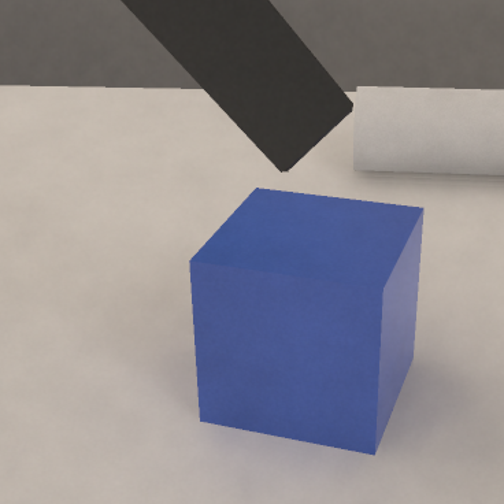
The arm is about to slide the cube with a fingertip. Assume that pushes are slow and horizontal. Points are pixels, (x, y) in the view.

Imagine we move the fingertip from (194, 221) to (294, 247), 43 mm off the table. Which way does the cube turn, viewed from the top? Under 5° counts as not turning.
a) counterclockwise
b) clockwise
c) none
b
